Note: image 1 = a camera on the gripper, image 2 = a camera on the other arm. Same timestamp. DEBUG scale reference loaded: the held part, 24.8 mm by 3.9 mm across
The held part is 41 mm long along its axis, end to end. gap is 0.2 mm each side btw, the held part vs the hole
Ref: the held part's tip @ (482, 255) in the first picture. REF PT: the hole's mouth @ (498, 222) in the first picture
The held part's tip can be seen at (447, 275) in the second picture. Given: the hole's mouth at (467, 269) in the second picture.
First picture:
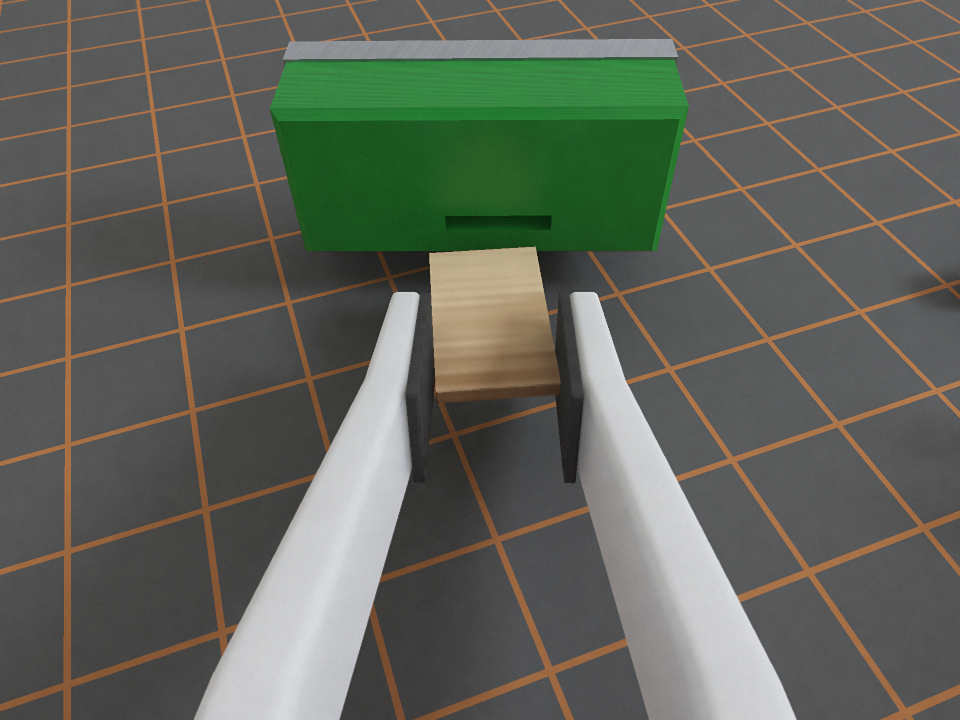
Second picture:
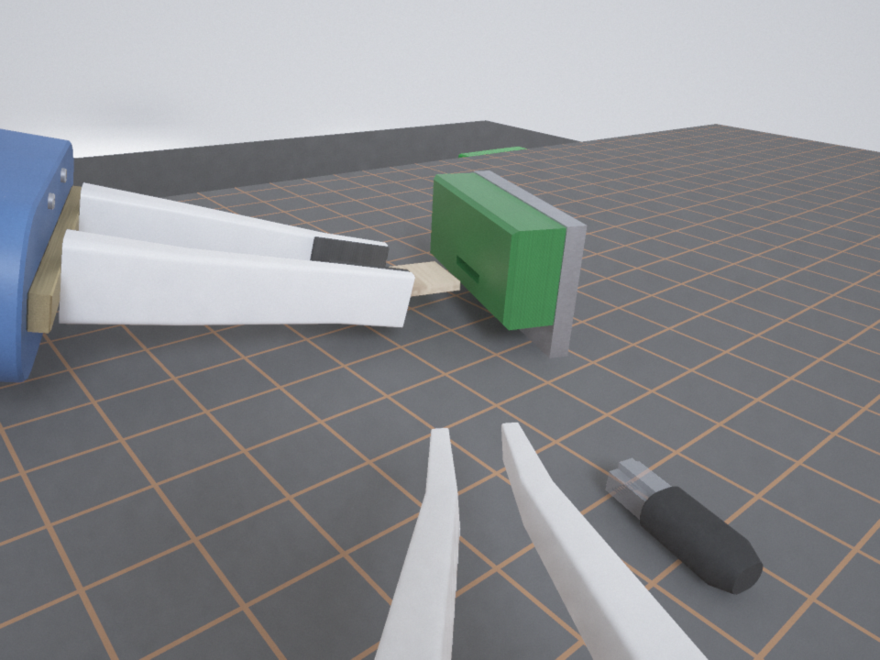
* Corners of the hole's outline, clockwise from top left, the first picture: (444, 215), (551, 215), (550, 229), (445, 230)
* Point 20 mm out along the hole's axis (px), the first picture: (498, 281)
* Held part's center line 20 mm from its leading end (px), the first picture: (489, 316)
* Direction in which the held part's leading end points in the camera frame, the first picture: [-0.08, -0.76, 0.65]
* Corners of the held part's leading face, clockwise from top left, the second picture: (435, 261), (460, 281), (459, 289), (434, 269)
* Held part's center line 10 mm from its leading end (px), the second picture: (426, 277)
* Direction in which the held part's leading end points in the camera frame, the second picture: [0.90, -0.14, 0.40]
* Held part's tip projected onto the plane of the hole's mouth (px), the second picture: (463, 273)
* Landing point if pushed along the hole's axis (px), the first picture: (482, 234)
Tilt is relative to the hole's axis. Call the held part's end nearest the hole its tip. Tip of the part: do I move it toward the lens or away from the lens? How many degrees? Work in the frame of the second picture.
Toward the lens, 5°
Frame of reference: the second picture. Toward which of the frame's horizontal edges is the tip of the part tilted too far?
Toward the top edge
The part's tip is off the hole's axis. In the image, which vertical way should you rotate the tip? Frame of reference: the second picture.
Down
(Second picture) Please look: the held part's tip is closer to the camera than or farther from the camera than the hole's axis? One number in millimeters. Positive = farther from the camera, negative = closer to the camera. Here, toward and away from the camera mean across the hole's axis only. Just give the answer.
5
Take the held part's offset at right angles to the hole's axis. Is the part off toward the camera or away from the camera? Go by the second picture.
away from the camera
